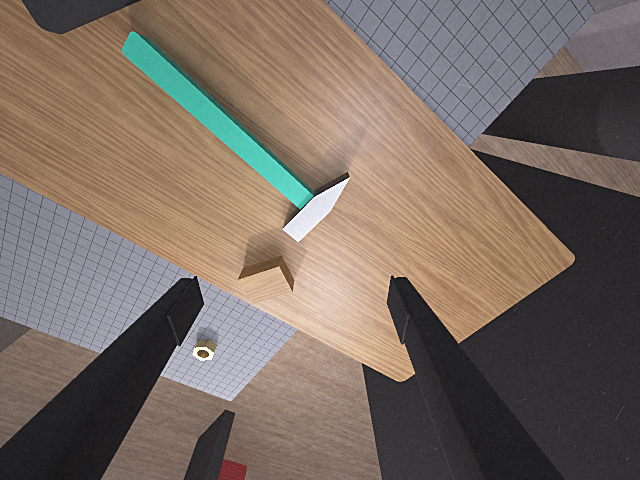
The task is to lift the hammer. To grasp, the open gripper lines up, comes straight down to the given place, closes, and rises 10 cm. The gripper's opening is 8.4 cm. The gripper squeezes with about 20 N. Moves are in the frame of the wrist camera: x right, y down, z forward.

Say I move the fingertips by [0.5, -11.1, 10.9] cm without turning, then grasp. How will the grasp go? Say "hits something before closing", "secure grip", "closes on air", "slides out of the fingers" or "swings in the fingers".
hits something before closing

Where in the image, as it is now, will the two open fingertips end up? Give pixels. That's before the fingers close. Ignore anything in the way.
[264, 138] and [361, 138]

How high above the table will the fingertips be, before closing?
1.1 cm

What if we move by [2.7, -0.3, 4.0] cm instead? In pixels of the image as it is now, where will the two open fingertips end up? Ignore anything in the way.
[275, 272] and [414, 271]
